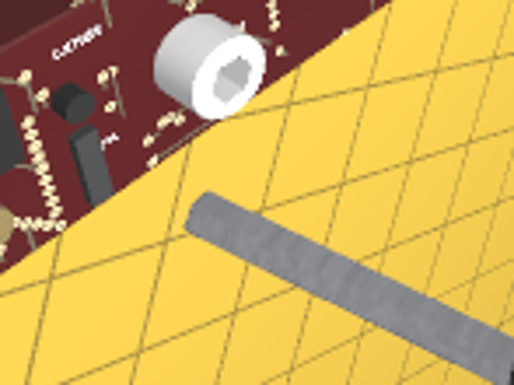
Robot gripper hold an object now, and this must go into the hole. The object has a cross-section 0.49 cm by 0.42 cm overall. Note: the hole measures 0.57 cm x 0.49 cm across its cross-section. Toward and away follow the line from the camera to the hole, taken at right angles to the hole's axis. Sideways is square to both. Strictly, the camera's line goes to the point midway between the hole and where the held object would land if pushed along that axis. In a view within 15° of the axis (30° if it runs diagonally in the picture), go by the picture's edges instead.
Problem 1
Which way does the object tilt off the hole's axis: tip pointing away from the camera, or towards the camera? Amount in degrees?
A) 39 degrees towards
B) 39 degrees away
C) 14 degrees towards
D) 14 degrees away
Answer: C
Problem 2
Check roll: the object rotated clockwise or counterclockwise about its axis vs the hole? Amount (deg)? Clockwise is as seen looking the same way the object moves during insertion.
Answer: Hard to tell from this view: probably between 19 degrees clockwise and 9 degrees counterclockwise. A closer look or another angle would help.
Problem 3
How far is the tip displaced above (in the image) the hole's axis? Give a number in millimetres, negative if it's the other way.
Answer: -13
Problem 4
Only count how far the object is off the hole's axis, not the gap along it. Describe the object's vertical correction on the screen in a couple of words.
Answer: Move it up
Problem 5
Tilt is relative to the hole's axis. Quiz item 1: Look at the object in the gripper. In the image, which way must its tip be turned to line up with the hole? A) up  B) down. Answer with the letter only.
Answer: A
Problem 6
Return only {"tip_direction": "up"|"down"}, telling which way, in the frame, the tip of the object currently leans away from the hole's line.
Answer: {"tip_direction": "down"}
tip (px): (197, 211)
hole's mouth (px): (232, 79)
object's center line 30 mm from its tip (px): (460, 339)
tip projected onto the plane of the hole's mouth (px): (160, 184)
